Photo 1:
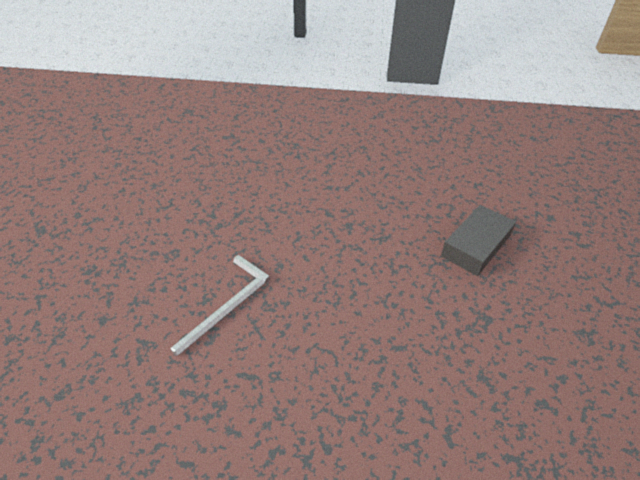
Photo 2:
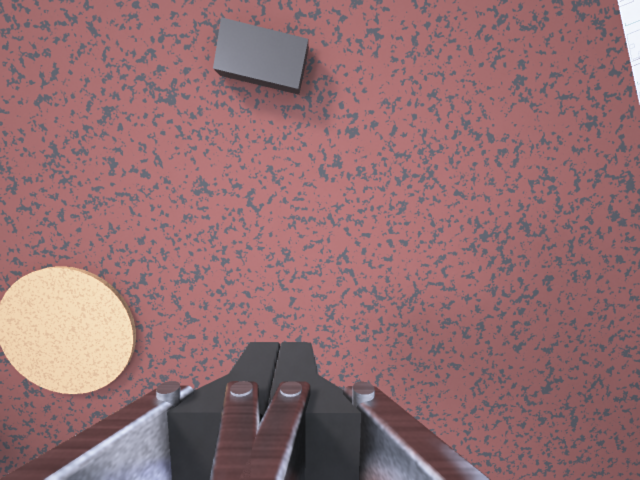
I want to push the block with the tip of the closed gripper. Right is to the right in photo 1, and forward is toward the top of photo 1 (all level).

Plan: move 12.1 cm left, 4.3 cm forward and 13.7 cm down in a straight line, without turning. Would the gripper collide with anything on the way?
Yes.
